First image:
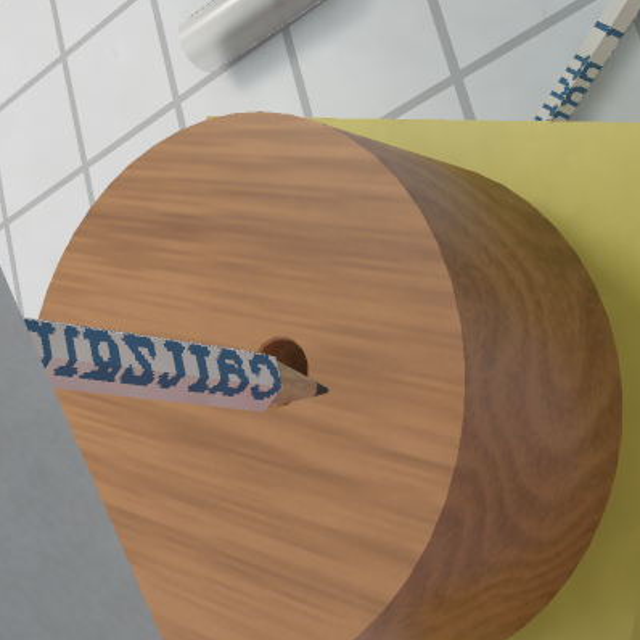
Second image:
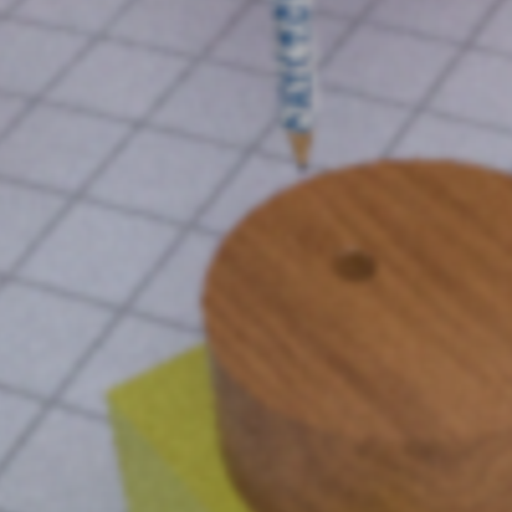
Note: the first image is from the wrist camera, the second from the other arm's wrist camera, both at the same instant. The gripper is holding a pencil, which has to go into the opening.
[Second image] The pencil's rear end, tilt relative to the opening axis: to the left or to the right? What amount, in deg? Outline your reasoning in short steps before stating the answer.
Leading end at (302, 173)
30 mm back along its center line: (294, 40)
If it were straight, that would be at (294, 40)
The difference has a component of 0.0 px to the left
At about 5.73 px/mm, that's 0.0 / 5.73 = 0.0 mm
Its rear end leans asin(0.0 / 30) = 0° that way
Answer: 0 deg
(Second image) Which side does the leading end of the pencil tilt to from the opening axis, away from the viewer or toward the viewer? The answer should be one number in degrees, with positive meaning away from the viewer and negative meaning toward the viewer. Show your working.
If it were straight, the pencil would be seen about 52° from end-on
It's seen about 52° from end-on
Its rear end leans 52 - 52 = 0°
Answer: 0
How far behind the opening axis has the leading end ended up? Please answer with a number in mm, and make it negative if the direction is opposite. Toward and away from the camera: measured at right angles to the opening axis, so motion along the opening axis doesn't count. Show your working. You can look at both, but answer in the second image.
The second image: leading end at (302, 173), opening at (354, 264)
The first image: leading end at (326, 390), opening at (278, 372)
Let g be the gap along the axis, d the offset away from the second image's camera, and s the offset to the right in the second image
s ≈ -8.5 mm
In the second image it looks 17.5 mm out along the axis: 0.76 g + 0.65 d + 0.01 s = 17.5
In the first image it looks -5.4 mm out along the axis: 0.64 g - 0.62 d + 0.45 s = -5.4
Solving: g = 11.1 mm, d = 14.0 mm
Answer: 14.0
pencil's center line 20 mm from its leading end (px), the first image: (205, 374)
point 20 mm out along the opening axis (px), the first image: (169, 356)
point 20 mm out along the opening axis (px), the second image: (350, 180)
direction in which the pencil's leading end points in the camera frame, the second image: [0.01, 0.62, 0.79]
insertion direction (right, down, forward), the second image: [0.01, 0.62, 0.79]
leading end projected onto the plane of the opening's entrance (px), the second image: (305, 219)
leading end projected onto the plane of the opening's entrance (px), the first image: (385, 398)
